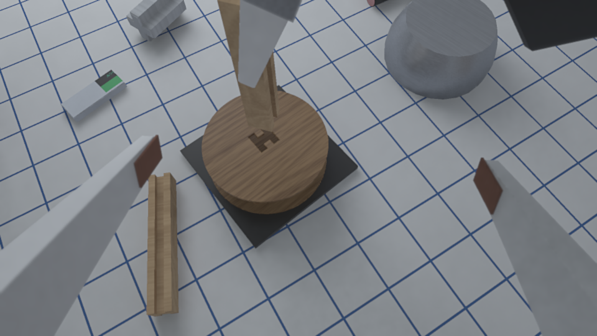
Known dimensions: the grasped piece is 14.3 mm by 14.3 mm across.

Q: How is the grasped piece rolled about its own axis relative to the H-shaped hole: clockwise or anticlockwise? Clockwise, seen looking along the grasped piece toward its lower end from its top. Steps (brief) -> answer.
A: Across its lower end, its midline runs from [252, 115] to [275, 121]
Matched to the H-shaped hole, that would run from [256, 110] to [271, 126]
So it's rolled about 34° anticlockwise
So: anticlockwise
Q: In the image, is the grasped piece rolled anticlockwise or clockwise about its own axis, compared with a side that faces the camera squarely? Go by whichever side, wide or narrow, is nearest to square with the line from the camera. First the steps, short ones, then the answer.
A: Across its lower end, its midline runs from [252, 115] to [275, 121]
Square to the camera, that would run from [251, 120] to [276, 116]
So it's rolled about 27° clockwise
So: clockwise
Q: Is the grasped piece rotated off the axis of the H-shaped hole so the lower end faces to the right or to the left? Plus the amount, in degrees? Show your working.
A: Lower end at [264, 118]
30 mm back along its center line: [258, 86]
If it were straight, that would be at [258, 87]
The difference has a component of 0.3 px to the left
At about 1.97 px/mm, that's 0.3 / 1.97 = 0.2 mm
Its top leans asin(0.2 / 30) = 0° that way
So: 0°
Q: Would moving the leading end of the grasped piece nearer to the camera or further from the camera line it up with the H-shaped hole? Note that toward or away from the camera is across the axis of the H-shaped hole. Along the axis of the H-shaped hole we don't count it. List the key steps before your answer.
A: Lower end at [264, 118], H-shaped hole at [263, 138]
Gap along the axis ≈ 31.3 mm
Pushed straight in, it lands at [268, 144]
Its miss has a component of 6.6 px nearer to the camera
Scale that way ≈ 1.34 px/mm
Offset = 6.6 / 1.34 = 4.9 mm
So: further
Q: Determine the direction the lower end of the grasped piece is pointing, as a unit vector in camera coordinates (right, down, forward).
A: [0.01, 0.43, 0.90]
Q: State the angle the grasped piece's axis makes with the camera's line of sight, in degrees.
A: 33
